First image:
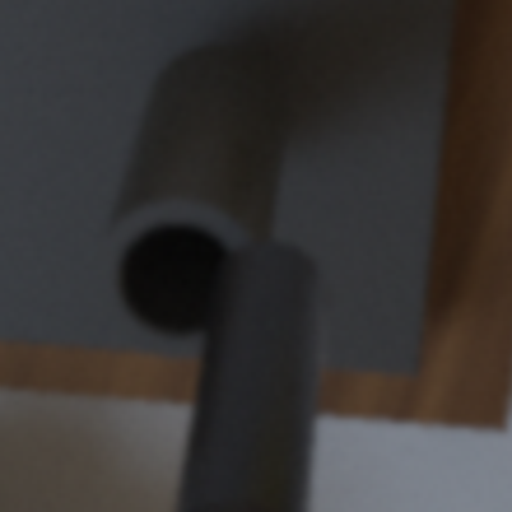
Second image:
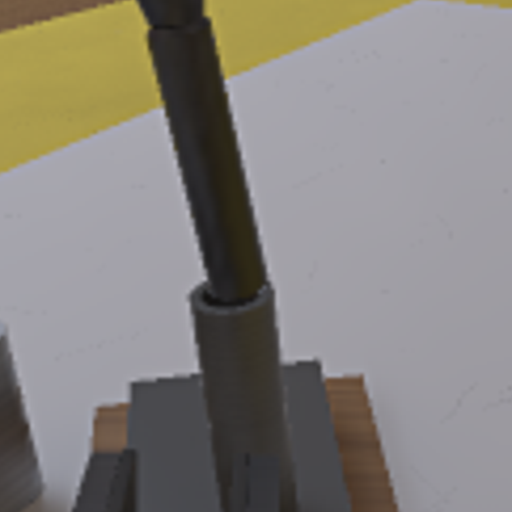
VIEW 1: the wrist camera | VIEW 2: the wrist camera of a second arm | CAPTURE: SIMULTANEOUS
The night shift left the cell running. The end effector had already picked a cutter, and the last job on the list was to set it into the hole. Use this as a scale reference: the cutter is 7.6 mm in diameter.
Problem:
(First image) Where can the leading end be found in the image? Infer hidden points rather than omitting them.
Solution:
(270, 288)

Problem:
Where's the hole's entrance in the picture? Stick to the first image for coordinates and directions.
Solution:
(179, 280)

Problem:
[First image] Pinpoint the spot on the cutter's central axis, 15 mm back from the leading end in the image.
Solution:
(256, 396)

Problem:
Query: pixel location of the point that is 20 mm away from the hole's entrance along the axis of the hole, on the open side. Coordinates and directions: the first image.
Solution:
(152, 395)

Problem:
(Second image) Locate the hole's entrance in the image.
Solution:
(231, 293)

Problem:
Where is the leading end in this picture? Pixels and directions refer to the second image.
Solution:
(240, 289)

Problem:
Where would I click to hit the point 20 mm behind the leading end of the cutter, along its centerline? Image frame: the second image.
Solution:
(205, 144)

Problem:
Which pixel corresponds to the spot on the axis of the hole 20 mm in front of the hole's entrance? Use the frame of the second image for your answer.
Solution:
(212, 152)

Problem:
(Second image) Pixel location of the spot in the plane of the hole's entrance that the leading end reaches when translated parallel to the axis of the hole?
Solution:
(243, 314)

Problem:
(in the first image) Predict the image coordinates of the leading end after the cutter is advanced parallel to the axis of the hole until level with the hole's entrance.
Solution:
(273, 269)

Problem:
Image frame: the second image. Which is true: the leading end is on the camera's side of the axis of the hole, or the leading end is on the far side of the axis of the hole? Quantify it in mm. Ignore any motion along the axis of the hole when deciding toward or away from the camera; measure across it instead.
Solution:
6 mm to the camera's side

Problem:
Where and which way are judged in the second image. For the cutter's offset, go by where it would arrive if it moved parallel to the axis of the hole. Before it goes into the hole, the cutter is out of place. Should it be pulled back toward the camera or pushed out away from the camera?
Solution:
Pushed out

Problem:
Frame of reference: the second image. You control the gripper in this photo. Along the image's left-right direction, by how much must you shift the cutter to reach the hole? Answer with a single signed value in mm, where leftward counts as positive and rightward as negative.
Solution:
+1 mm

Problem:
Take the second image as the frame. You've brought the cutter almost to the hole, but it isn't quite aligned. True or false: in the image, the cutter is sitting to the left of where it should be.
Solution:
False

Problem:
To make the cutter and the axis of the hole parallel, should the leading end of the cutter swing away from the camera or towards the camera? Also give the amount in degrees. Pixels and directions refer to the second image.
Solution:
0°

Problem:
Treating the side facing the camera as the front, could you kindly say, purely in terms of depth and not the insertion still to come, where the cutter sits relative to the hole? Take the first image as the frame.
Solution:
In front of it

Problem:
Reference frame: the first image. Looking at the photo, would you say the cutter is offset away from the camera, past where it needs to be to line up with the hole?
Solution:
No
